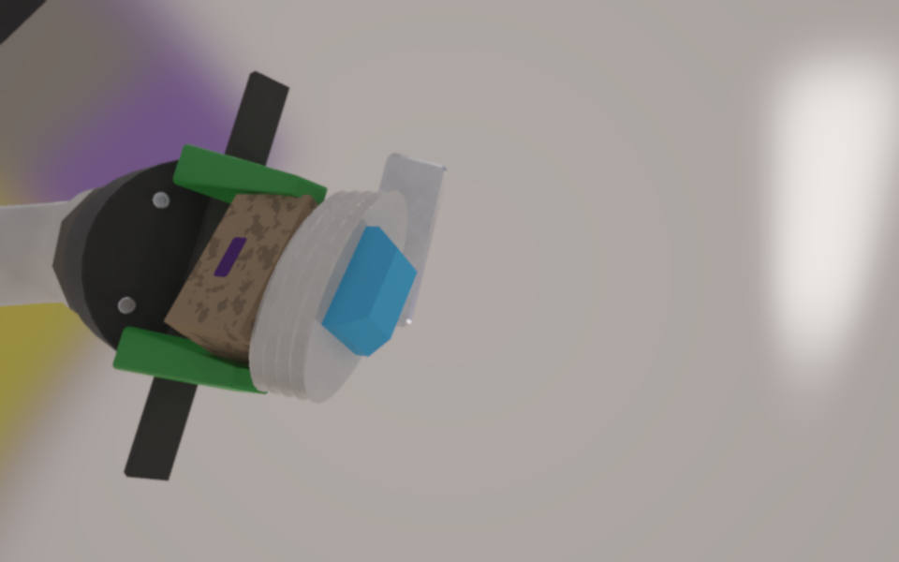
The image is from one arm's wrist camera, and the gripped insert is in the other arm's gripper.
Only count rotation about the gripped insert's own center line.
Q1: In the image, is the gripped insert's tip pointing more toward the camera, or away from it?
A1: toward
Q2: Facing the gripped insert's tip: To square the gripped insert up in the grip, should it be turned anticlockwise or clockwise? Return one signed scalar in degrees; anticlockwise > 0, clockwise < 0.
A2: 18.7
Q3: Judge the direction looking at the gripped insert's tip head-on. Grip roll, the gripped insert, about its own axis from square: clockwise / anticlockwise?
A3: clockwise
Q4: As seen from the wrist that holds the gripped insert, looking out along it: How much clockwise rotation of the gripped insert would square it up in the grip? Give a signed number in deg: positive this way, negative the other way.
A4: 18.7
